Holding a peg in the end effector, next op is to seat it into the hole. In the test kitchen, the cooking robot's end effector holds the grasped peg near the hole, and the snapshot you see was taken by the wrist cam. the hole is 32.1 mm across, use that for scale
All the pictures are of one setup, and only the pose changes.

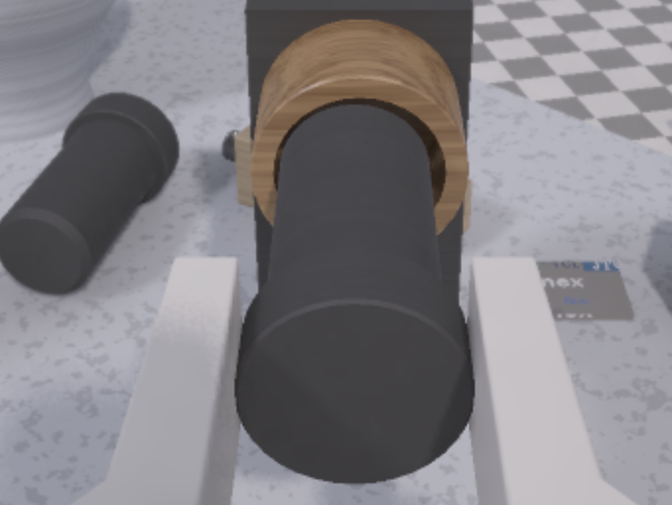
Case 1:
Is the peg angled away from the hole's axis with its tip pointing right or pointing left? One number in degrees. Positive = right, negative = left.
0
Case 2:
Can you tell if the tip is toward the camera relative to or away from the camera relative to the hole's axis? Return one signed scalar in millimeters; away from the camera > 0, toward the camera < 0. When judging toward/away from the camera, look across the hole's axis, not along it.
-2.1
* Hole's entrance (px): (359, 174)
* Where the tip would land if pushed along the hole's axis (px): (354, 164)

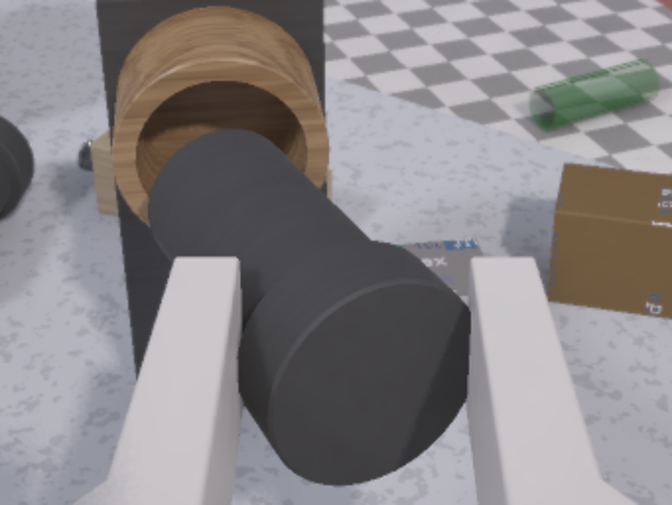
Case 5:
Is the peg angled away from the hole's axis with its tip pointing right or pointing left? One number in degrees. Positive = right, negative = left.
-19
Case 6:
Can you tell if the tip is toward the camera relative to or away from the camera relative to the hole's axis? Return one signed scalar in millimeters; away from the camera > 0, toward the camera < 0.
2.6
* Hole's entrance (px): (222, 157)
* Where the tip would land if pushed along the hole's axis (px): (215, 170)
